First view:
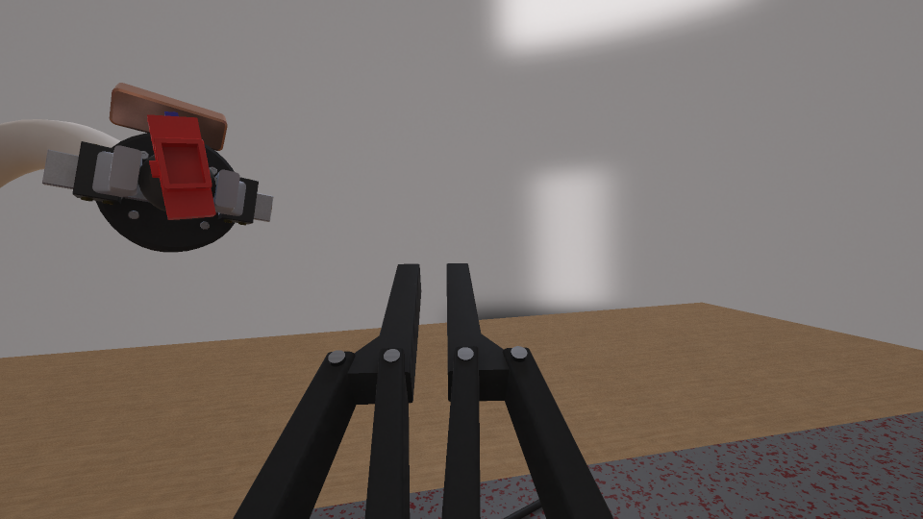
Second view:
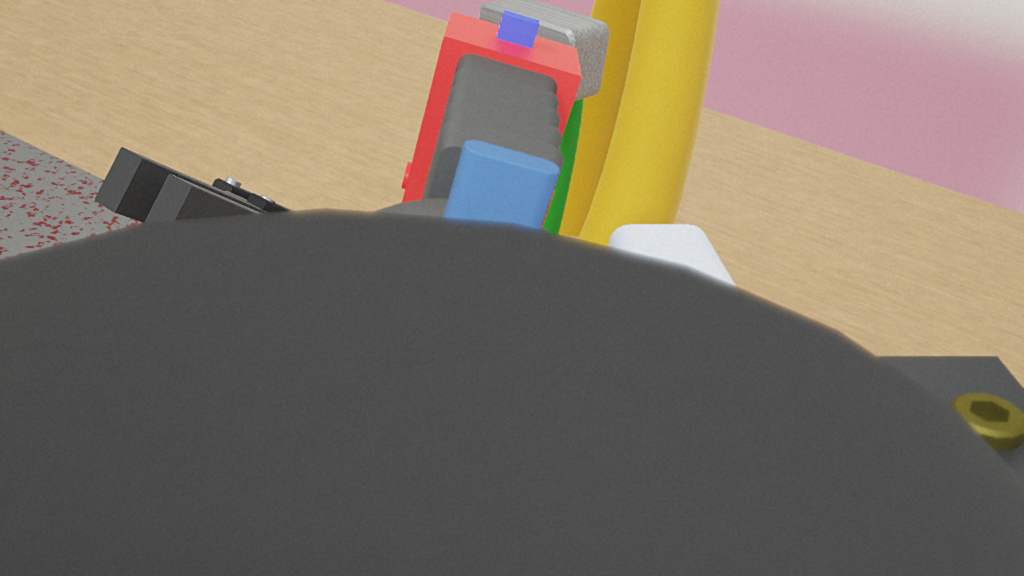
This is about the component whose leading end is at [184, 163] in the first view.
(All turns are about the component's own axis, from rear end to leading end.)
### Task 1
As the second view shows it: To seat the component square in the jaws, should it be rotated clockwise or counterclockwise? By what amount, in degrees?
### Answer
Counterclockwise, 16°
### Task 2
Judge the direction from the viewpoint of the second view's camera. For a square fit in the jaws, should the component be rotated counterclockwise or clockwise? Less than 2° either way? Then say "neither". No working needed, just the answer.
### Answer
Counterclockwise
